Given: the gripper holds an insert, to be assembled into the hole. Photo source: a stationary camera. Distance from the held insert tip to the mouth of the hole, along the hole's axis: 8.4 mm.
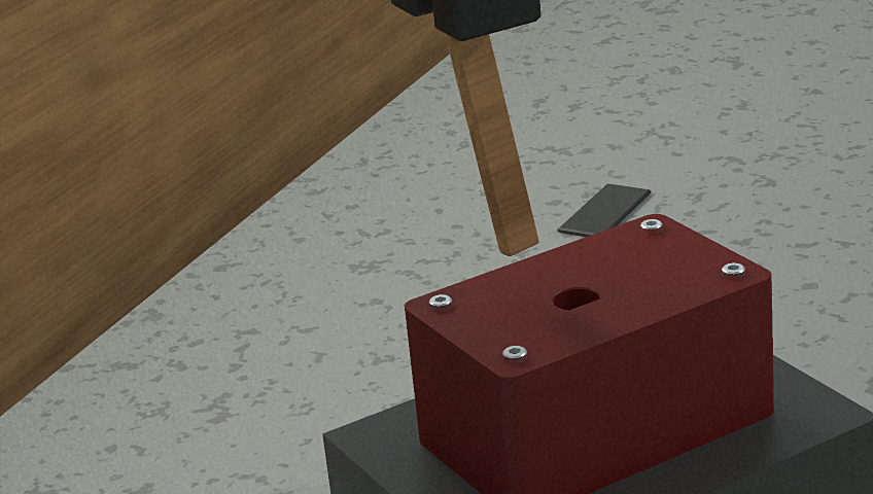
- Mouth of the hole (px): (576, 298)
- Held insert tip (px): (519, 246)
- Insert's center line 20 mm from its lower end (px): (494, 145)
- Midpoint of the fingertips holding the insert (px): (465, 13)
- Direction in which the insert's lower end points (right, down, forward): [0.23, 0.87, 0.44]
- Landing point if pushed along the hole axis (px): (522, 289)
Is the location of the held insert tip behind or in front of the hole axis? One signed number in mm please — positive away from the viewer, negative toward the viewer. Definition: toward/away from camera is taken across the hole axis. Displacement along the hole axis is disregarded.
+5
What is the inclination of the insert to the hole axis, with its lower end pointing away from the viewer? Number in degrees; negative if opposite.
+1
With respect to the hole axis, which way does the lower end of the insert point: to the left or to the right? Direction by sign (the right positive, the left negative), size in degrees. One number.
+8
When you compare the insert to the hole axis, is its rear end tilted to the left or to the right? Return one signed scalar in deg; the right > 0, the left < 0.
-8
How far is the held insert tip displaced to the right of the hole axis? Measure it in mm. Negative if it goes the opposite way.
-9
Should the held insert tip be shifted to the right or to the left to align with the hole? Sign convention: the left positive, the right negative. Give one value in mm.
-9
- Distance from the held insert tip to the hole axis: 11 mm
